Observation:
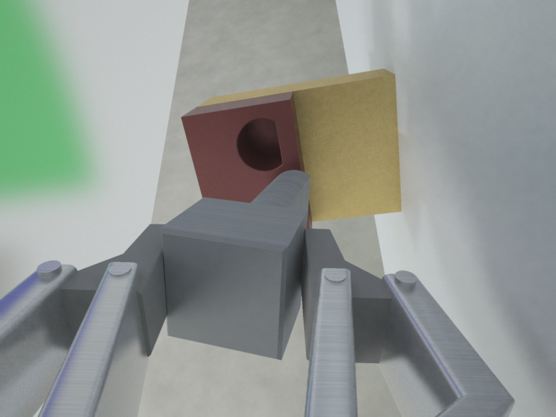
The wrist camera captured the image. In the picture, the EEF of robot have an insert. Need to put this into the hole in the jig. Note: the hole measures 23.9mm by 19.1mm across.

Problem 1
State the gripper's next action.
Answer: Tilt the insert's tail end 10.3° to the right and 2.5° away from the viewer, pivoting on its leading end. Turn it 11.4° anticlockwise, as seen from its tail end. Shift the insert 19.0 mm to the left and 15.5 mm toward the viewer. Then push it straight in.
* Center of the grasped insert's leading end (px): [294, 194]
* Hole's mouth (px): [263, 145]
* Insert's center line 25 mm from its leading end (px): [281, 213]
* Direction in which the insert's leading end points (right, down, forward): [0.25, -0.32, 0.91]
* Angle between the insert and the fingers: 15.5°
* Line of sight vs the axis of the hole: 16.7°
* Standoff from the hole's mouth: 8.3 mm
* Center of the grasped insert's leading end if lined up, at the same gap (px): [261, 150]
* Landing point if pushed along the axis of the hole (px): [295, 187]
